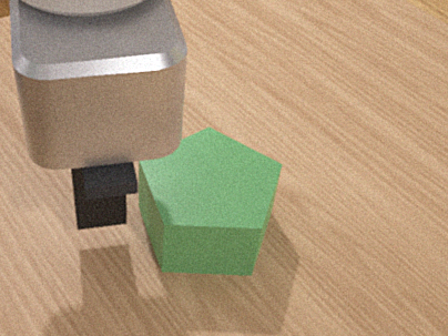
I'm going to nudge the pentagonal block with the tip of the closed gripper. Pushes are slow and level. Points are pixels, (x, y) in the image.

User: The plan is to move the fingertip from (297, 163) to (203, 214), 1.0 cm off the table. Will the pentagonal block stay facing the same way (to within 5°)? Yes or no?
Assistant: Yes
